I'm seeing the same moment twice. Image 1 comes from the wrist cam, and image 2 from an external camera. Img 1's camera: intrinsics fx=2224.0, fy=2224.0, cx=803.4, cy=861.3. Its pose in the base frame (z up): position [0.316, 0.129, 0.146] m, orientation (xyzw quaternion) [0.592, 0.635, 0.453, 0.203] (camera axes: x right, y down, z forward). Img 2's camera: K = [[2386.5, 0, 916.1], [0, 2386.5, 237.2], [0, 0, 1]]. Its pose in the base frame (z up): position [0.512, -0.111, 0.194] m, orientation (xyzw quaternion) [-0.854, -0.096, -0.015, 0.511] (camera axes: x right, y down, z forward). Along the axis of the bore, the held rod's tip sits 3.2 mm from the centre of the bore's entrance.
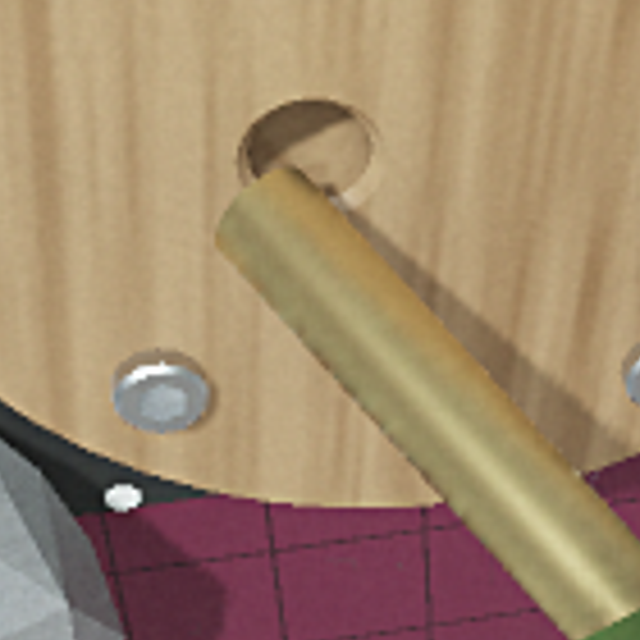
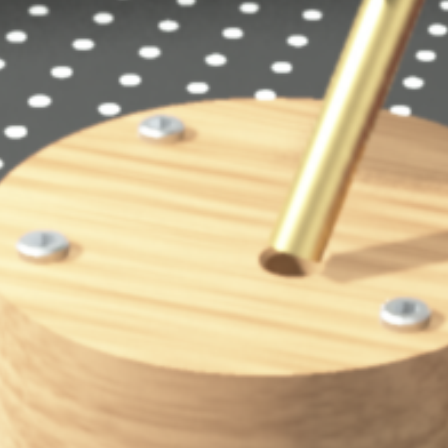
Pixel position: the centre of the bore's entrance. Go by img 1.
(312, 161)
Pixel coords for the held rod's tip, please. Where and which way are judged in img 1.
(262, 212)
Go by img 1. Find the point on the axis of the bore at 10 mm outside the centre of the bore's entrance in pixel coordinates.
(339, 268)
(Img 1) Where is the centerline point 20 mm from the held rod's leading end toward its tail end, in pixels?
(470, 442)
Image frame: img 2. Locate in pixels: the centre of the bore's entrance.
(294, 259)
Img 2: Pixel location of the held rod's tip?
(294, 252)
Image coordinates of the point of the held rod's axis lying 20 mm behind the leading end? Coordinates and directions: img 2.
(350, 109)
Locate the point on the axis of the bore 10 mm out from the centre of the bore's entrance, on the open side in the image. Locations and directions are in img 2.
(294, 193)
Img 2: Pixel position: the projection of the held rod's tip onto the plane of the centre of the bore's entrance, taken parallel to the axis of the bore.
(294, 274)
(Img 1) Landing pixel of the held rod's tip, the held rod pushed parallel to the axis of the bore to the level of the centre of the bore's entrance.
(254, 178)
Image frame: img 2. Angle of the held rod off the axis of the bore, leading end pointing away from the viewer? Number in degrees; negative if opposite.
-25.4
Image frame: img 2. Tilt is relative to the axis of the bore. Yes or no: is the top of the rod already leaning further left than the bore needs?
no
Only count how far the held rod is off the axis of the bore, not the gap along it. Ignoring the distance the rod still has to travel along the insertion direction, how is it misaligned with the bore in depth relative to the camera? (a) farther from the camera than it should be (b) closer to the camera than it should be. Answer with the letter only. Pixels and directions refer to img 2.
b
